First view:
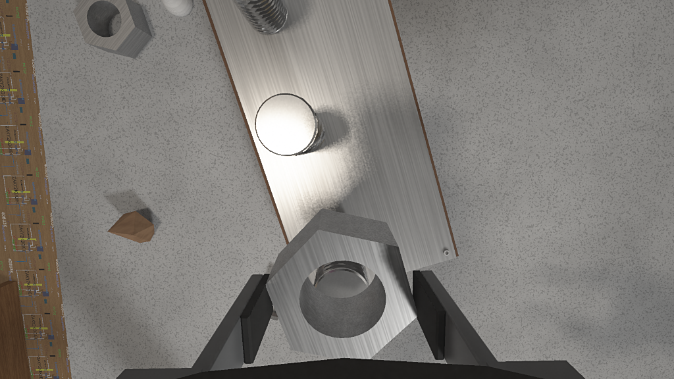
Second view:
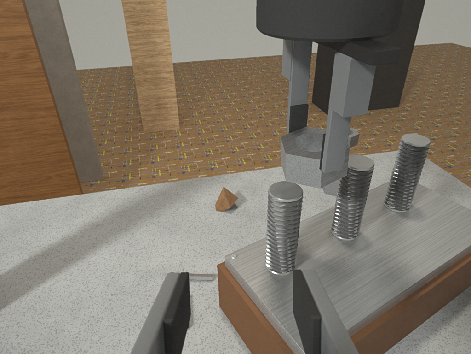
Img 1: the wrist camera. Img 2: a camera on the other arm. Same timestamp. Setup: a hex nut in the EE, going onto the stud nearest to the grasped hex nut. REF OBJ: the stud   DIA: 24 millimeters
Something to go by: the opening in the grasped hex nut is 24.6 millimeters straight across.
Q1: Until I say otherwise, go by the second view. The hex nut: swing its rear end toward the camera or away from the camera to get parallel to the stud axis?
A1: Away

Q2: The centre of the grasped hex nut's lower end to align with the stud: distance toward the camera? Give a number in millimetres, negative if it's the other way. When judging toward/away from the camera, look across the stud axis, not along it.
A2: +8.2

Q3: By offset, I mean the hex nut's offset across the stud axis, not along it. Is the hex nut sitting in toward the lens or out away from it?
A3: out

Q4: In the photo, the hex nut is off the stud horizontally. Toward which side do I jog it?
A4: The left side

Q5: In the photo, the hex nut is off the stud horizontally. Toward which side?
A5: The right side

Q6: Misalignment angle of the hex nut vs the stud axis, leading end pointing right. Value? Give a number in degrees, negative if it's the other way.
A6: +4
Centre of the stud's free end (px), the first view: (341, 296)
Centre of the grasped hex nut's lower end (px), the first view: (341, 266)
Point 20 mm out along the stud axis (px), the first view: (342, 325)
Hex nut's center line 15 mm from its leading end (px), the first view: (342, 290)
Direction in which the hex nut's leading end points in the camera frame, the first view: [0.00, -0.22, 0.97]
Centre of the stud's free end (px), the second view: (285, 189)
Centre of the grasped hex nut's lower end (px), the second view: (312, 169)
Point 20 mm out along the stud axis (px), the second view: (287, 164)
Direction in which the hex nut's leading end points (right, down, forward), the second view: [0.09, 0.83, 0.55]
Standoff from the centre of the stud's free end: 13.1 mm
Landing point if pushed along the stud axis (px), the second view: (310, 185)
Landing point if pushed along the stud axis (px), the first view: (341, 253)

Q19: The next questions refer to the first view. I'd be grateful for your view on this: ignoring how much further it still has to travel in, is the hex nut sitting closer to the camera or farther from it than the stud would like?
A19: closer
